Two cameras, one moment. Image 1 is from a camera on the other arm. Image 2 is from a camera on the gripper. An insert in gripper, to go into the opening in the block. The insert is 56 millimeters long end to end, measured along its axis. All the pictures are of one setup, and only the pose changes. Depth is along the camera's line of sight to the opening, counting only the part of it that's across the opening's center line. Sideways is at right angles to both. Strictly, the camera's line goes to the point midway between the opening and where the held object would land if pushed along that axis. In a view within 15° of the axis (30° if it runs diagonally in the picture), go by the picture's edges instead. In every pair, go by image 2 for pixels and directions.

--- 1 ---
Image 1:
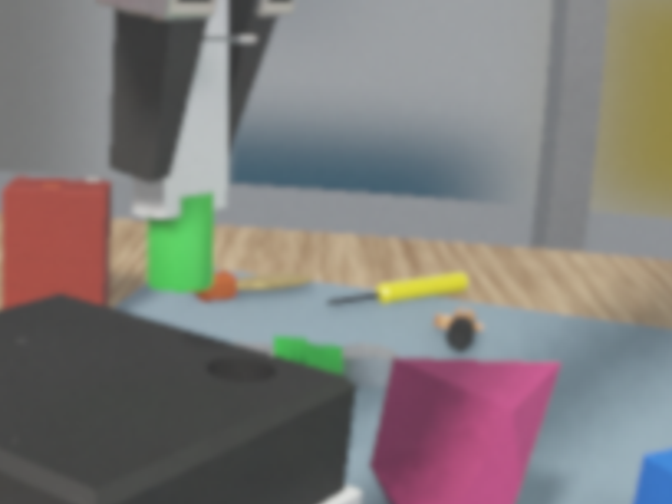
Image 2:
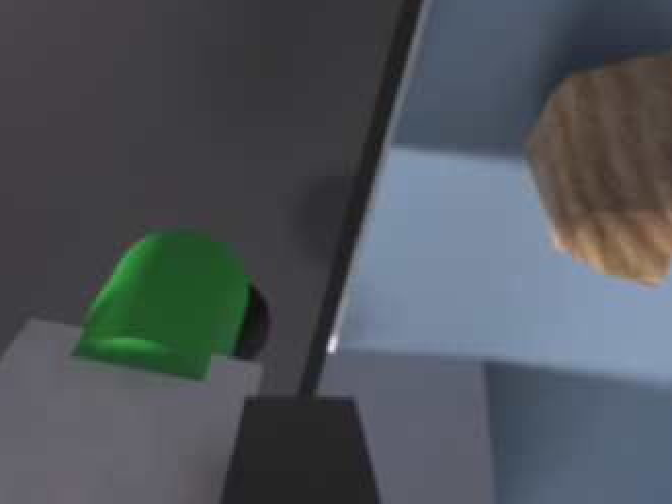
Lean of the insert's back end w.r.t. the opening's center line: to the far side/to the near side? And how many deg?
near side, 4°
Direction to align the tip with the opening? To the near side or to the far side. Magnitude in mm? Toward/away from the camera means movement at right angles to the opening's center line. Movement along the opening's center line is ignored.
far side, 11 mm
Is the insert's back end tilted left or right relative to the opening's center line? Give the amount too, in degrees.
right, 1°
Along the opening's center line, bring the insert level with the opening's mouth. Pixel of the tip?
(217, 214)

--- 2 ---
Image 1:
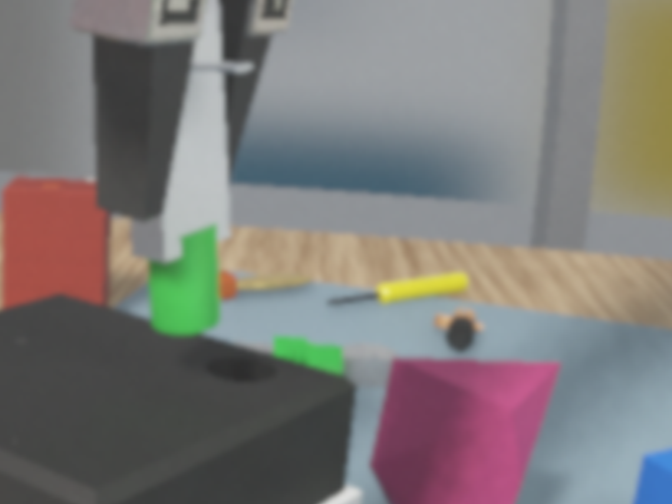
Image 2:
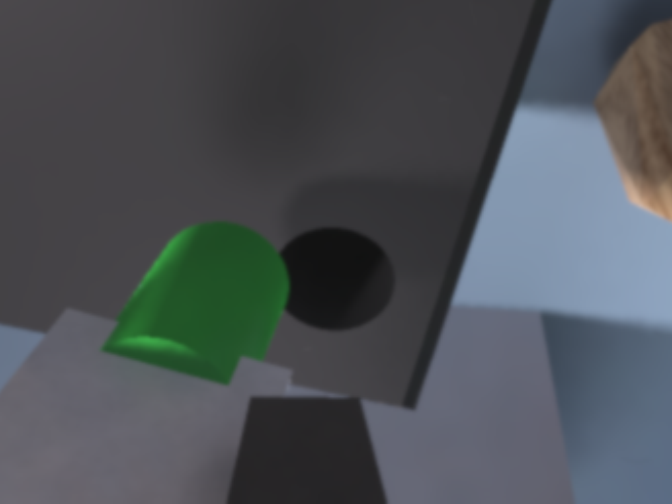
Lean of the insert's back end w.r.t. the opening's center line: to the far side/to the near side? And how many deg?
near side, 3°
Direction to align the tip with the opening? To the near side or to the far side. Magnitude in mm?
far side, 5 mm
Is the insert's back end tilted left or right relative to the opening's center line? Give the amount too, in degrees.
left, 5°
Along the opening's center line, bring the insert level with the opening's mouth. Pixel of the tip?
(246, 217)

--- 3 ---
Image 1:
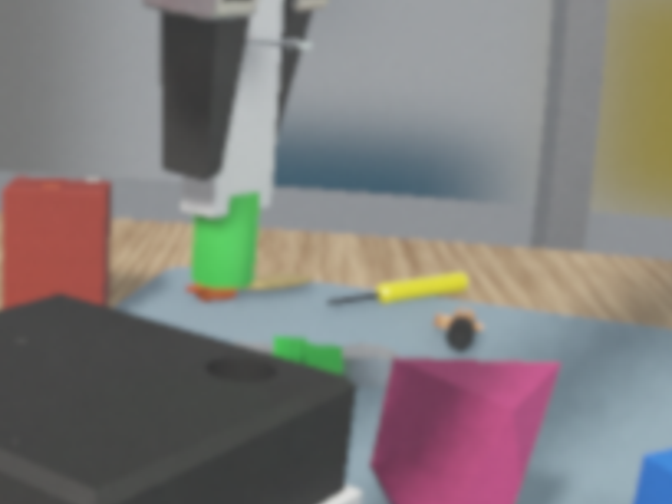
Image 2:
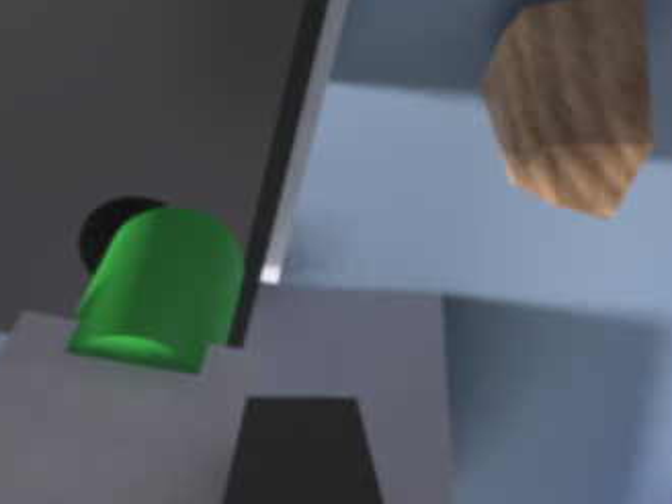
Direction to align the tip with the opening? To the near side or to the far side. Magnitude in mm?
far side, 10 mm
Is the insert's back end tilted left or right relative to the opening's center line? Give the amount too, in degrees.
right, 1°
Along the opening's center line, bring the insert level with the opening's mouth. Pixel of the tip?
(210, 184)
